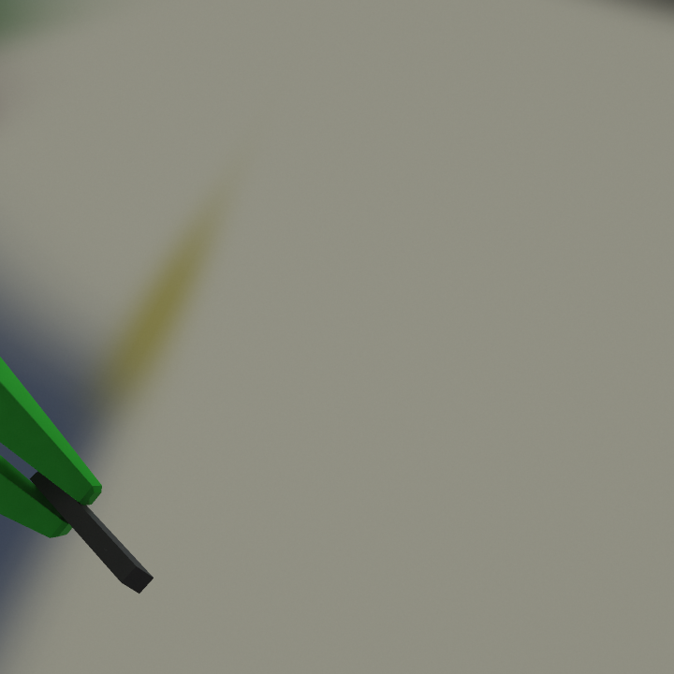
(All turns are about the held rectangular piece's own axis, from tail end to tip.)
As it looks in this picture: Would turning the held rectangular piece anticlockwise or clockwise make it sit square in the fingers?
anticlockwise
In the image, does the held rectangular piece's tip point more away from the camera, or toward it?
toward
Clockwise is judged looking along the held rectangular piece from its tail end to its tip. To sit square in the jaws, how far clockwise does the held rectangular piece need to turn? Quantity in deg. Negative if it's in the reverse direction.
7.2
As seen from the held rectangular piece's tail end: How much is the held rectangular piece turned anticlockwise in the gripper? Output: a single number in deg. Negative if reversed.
7.2
